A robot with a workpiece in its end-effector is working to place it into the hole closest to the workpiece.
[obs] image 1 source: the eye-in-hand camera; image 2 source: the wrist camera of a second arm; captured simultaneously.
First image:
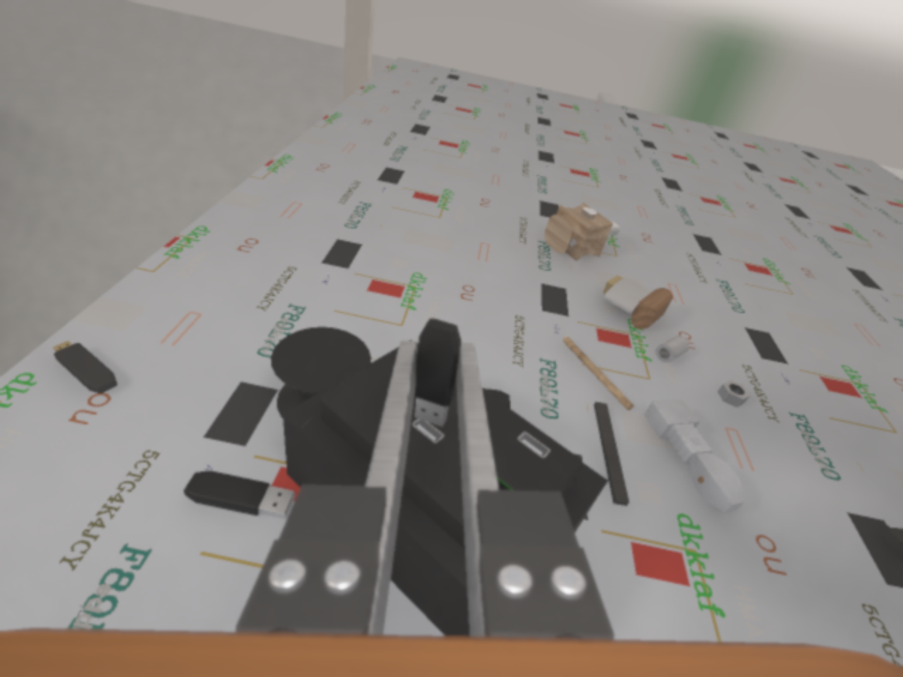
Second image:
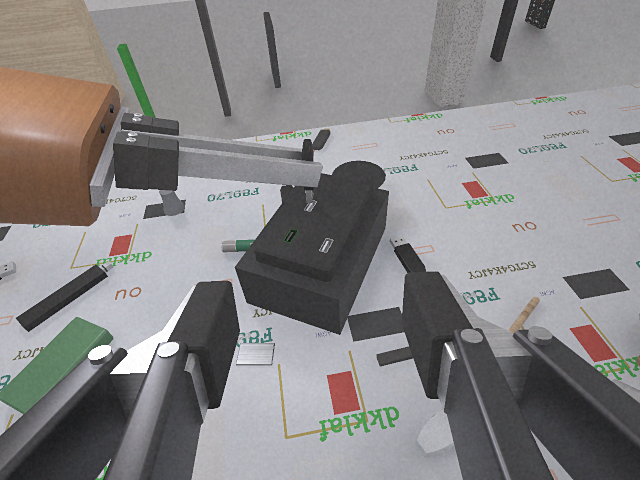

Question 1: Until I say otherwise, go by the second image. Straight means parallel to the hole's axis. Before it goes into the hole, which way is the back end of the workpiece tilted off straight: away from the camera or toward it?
The back end is tilted 4° away from the camera.

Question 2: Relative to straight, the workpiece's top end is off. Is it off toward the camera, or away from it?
away

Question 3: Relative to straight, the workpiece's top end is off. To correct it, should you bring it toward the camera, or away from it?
toward

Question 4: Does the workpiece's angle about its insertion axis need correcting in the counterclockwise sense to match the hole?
No.

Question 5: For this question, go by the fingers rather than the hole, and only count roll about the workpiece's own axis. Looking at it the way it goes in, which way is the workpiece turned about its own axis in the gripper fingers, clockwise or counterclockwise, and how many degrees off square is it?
20° clockwise

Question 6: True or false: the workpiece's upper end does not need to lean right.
true

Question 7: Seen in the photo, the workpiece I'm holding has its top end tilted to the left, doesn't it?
No
